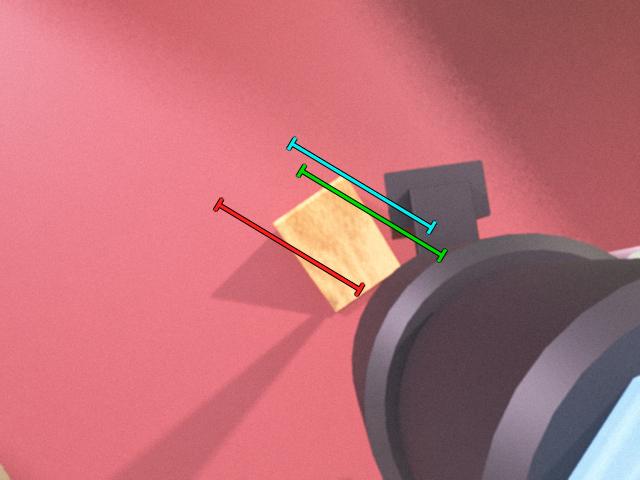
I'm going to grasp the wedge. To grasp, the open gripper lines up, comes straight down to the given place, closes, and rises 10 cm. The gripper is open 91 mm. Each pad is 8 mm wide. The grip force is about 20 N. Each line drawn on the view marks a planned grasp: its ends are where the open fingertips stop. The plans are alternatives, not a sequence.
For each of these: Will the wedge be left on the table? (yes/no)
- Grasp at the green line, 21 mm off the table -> yes
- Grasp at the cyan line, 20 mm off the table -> yes
